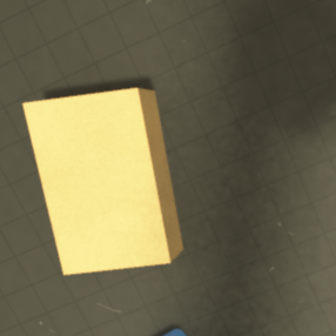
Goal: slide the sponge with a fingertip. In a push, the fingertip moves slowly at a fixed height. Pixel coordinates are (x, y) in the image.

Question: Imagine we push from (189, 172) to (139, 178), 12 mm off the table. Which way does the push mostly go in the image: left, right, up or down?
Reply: left

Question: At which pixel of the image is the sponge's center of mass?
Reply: (109, 182)

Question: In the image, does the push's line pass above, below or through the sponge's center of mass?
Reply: Through it

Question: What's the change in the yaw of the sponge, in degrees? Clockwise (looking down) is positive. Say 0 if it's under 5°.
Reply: 0
